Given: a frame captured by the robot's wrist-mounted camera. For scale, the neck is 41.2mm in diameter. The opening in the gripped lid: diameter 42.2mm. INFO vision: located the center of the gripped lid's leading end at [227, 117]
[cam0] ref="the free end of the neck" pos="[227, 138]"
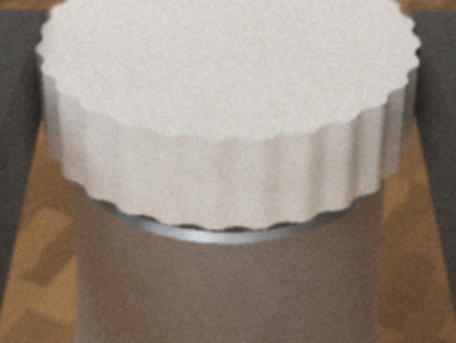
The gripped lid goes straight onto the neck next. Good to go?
Yes. It's lined up and straight, so slide it straight on.
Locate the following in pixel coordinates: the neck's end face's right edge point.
[380, 139]
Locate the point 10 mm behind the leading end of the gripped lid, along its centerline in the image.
[227, 48]
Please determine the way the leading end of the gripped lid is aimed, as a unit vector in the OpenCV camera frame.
[0.00, 0.86, 0.50]
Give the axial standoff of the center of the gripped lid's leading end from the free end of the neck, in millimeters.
3 mm
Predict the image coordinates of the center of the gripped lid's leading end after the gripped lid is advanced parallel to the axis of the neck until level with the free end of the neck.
[227, 138]
